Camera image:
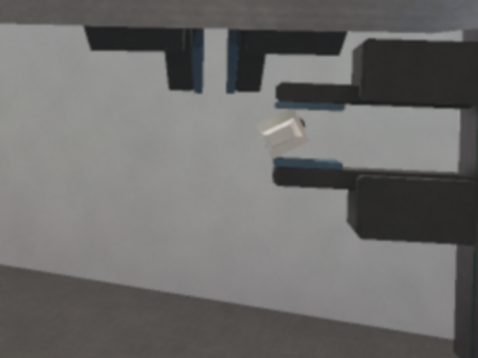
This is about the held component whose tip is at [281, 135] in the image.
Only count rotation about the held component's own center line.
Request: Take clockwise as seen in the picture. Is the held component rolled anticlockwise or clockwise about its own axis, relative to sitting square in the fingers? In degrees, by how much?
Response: 28° anticlockwise

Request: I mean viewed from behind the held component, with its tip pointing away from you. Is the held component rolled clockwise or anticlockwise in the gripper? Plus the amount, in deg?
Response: 28° clockwise

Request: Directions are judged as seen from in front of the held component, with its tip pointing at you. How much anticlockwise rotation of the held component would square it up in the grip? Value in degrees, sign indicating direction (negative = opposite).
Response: -28

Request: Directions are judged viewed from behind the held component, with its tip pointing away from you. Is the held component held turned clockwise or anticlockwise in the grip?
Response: clockwise
